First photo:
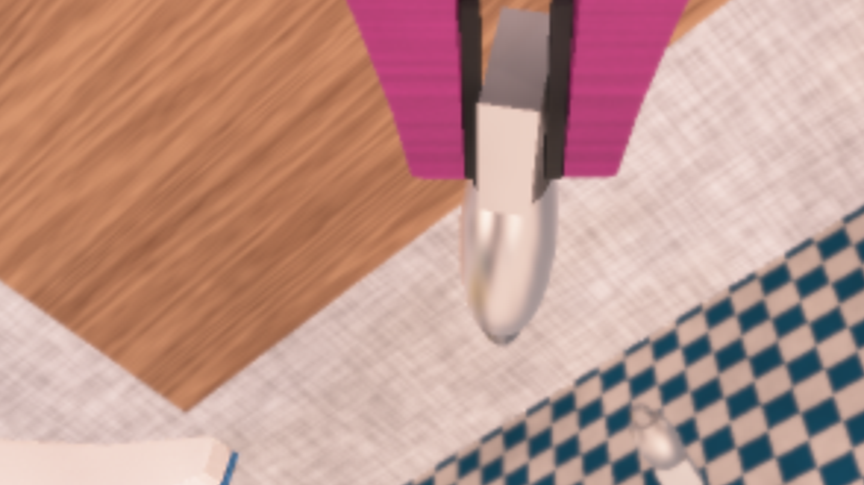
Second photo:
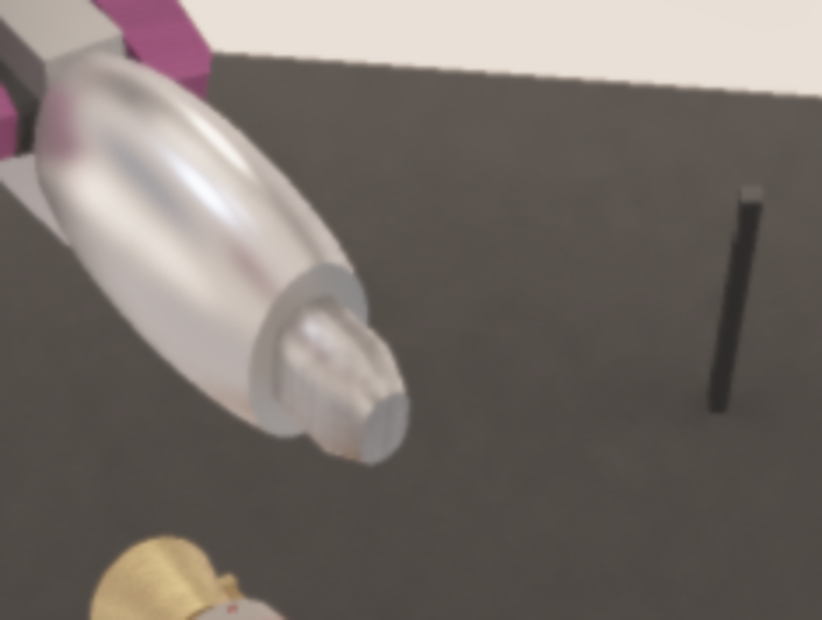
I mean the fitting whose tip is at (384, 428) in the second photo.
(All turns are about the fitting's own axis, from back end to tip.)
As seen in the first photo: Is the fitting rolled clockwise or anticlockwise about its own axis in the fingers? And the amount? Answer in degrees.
clockwise, 9°
